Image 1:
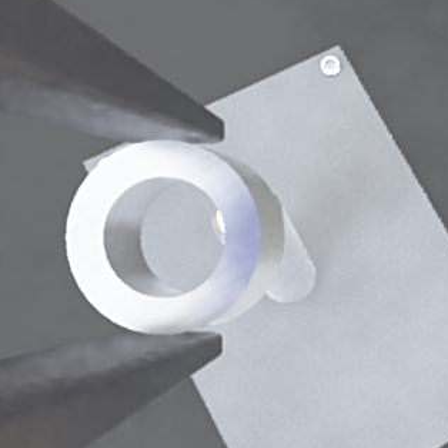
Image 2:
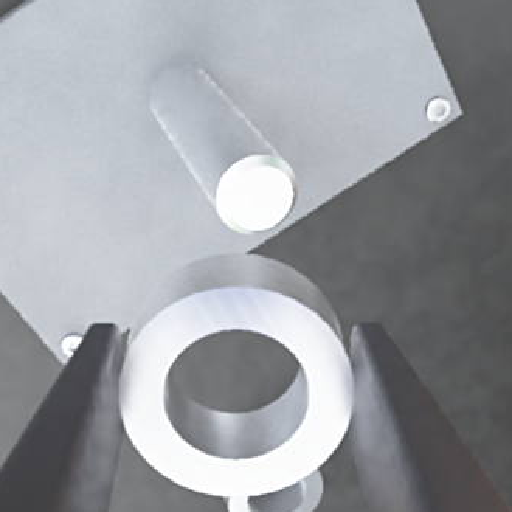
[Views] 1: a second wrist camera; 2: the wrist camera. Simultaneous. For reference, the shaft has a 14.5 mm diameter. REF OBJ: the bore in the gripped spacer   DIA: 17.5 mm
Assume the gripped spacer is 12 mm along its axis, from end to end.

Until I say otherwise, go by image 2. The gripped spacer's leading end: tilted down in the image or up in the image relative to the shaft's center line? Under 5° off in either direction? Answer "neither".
Down
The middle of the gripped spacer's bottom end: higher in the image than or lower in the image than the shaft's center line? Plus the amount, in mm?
Lower, 2 mm
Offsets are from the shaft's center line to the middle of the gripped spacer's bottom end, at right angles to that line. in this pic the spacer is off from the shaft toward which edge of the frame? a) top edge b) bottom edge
b
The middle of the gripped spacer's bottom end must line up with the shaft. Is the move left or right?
Right
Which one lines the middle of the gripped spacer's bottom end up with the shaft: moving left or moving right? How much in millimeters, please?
Right, 17 mm
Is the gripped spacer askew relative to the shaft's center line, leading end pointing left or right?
Right
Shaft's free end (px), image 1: (246, 214)
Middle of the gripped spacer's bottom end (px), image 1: (196, 237)
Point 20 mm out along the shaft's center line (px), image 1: (224, 183)
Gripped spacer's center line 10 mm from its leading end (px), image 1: (169, 237)
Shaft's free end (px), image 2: (260, 198)
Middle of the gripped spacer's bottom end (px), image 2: (234, 354)
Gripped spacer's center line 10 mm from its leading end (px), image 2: (236, 389)
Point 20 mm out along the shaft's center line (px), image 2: (299, 249)
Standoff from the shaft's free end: 43 mm
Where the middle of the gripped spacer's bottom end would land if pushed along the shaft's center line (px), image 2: (163, 219)
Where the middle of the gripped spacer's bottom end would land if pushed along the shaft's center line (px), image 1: (250, 293)
